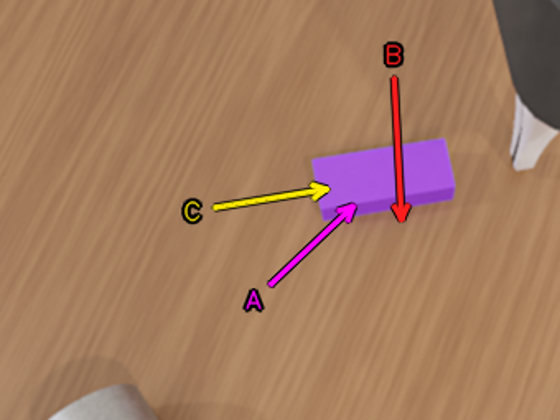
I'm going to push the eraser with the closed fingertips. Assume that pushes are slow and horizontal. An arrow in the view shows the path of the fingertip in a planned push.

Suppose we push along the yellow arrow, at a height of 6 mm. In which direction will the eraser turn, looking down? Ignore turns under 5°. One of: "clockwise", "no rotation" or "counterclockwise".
no rotation
